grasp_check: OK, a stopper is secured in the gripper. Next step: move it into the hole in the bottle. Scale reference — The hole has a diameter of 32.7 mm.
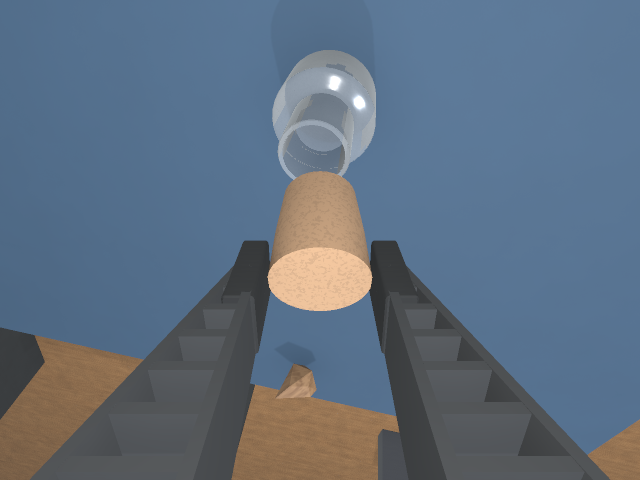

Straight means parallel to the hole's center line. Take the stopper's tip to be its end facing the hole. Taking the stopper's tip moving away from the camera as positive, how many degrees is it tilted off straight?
-8°
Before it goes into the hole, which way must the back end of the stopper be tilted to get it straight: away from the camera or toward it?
The back end must be tilted 8° toward the camera.
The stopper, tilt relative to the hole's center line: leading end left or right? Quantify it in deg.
8 degrees left
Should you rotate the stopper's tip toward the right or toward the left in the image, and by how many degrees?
Toward the right, 8°
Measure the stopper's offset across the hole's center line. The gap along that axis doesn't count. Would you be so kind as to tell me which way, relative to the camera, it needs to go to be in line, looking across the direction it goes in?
Away from the camera
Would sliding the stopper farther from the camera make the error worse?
No
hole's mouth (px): [313, 155]
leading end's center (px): [319, 200]
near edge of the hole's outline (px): [320, 126]
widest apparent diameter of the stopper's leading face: 72 px
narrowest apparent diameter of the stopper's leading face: 54 px
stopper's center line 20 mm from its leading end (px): [319, 237]
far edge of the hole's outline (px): [307, 182]
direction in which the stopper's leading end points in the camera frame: [0.00, -0.73, 0.68]
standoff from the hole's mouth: 56 mm
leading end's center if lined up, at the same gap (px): [295, 216]
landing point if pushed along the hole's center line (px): [332, 140]
